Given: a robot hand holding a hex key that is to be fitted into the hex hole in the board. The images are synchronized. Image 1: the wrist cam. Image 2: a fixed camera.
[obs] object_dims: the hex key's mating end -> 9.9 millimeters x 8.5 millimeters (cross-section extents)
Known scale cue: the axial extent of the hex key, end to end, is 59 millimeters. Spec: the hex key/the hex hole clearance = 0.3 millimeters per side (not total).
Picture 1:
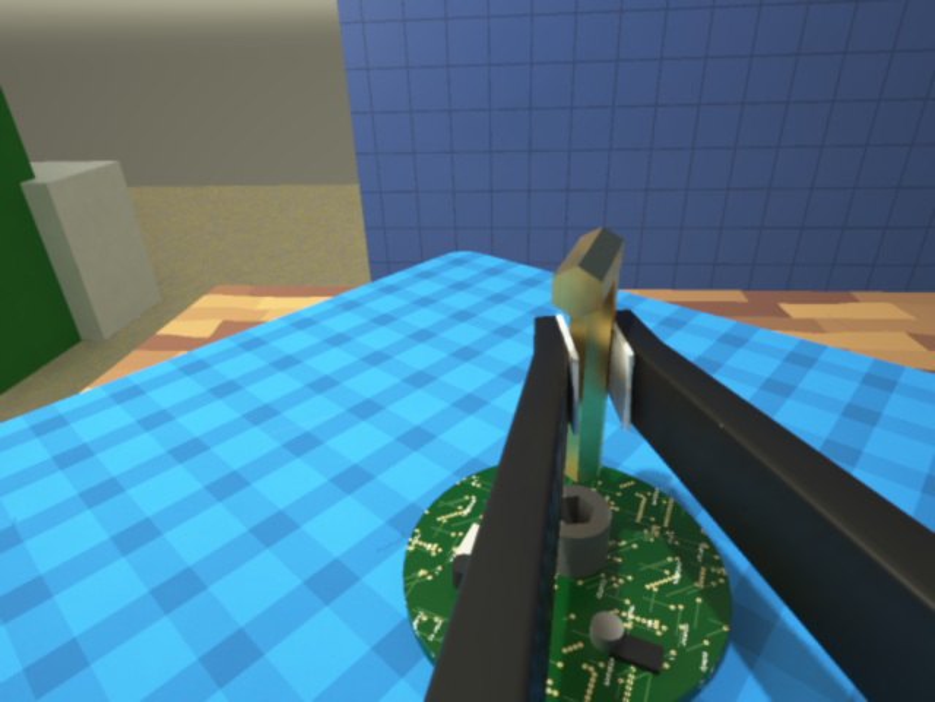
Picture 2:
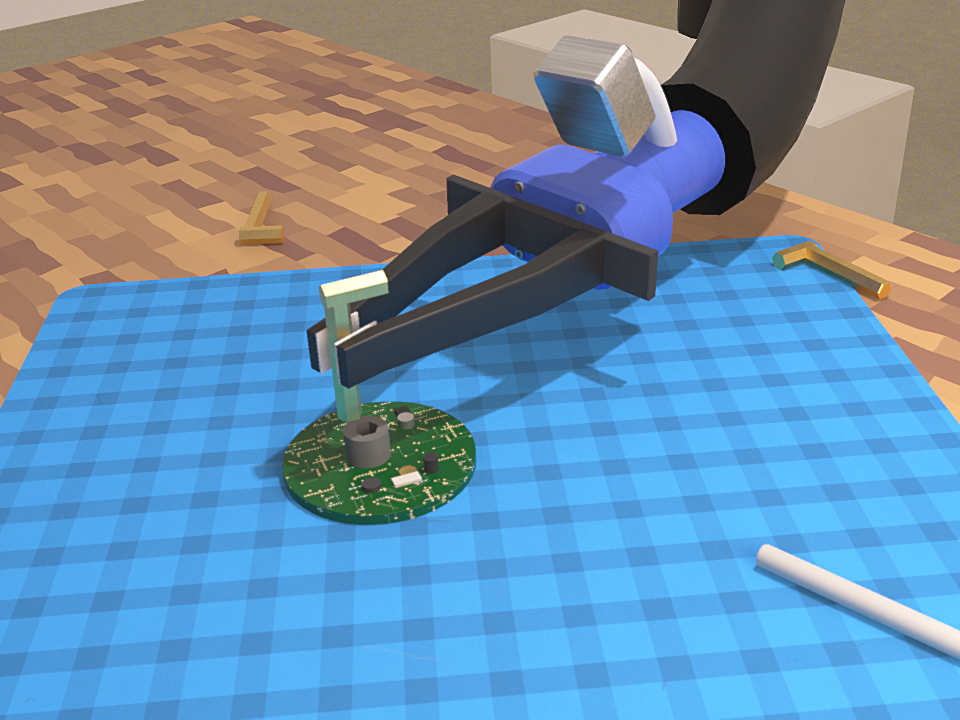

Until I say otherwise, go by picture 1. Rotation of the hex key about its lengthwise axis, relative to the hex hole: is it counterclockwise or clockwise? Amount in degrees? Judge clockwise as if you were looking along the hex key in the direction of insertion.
3° counterclockwise

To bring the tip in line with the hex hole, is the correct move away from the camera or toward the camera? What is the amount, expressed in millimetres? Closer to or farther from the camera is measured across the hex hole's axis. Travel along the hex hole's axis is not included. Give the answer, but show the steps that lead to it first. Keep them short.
Picture 1: tip at [581, 471], hex hole at [573, 509]
Picture 2: tip at [350, 416], hex hole at [365, 428]
Let g be the gap along the axis, d the offset away from picture 1's camera, and s the offset to the right in picture 1
s ≈ 1.1 mm
In picture 1 it looks 9.2 mm out along the axis: 0.73 g + 0.69 d = 9.2
In picture 2 it looks 5.3 mm out along the axis: 0.83 g - 0.25 d + 0.5 s = 5.3
Solving: g = 7.4 mm, d = 5.5 mm
Answer: 5.5 mm toward

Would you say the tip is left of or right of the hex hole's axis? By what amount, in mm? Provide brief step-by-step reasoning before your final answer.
Tip at [581, 471], hex hole at [573, 509]
Gap along the axis ≈ 7.4 mm
Pushed straight in, it lands at [579, 494]
Its miss has a component of 4.8 px right
Scale that way ≈ 4.21 px/mm
Offset = 4.8 / 4.21 = 1.1 mm
Answer: 1.1 mm right

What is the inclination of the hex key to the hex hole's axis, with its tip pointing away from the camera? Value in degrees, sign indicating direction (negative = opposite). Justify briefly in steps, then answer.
If it were straight, the hex key would be seen about 50° from end-on
It's seen about 50° from end-on
Its top leans 50 - 50 = 0°
Answer: 0

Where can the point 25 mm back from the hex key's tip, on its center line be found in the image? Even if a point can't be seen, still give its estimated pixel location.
[587, 382]

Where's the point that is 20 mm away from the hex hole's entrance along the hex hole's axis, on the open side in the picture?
[578, 442]

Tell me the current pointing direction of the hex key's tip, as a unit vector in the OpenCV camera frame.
[0.03, 0.88, 0.48]

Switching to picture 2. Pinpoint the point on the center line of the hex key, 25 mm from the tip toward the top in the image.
[343, 361]

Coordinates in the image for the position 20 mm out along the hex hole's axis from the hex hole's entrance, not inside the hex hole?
[360, 385]

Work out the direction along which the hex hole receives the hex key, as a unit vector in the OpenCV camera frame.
[0.04, 0.86, 0.52]

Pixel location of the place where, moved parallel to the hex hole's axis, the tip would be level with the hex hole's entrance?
[351, 432]

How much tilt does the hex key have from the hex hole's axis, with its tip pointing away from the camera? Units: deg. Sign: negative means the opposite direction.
0
